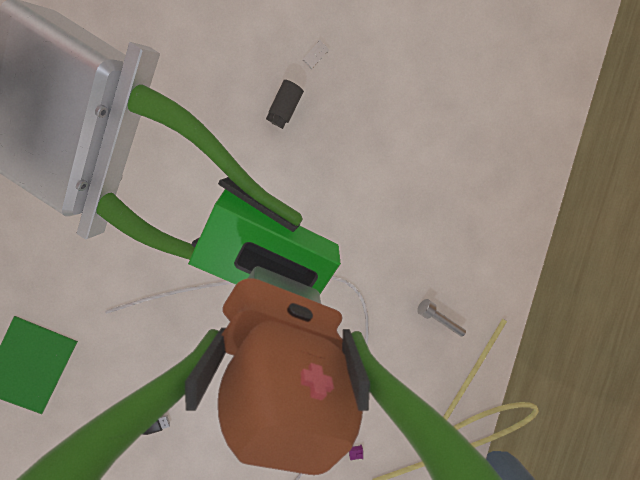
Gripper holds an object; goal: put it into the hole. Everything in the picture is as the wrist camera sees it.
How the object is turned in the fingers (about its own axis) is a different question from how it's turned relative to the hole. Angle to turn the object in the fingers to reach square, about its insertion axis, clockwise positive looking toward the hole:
-30°
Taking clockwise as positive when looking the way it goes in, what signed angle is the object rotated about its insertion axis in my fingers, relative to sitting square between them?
30°
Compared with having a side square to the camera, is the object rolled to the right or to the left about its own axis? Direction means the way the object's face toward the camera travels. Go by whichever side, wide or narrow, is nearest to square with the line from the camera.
right
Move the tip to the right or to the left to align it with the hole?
left
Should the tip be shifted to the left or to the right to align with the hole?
left
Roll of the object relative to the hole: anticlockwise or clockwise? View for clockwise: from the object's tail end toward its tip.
clockwise
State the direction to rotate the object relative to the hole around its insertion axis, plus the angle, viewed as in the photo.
counterclockwise, 3°
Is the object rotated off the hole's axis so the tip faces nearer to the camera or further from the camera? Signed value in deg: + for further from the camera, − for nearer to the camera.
-3
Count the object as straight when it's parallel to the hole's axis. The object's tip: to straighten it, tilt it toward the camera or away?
Away, by 3°.
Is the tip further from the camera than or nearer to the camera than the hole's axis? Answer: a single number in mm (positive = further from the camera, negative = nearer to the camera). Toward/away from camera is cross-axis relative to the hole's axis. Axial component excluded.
4.4
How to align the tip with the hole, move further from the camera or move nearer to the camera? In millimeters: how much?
4.4 mm nearer
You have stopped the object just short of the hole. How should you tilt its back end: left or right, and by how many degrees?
Left, 8°
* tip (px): [282, 286]
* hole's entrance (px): [276, 270]
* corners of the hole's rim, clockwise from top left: [247, 242], [317, 274], [303, 295], [235, 265]
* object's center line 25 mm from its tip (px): [286, 334]
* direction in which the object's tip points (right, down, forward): [-0.14, -0.53, 0.84]
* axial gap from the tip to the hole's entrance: 4.3 mm
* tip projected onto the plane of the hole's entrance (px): [283, 280]
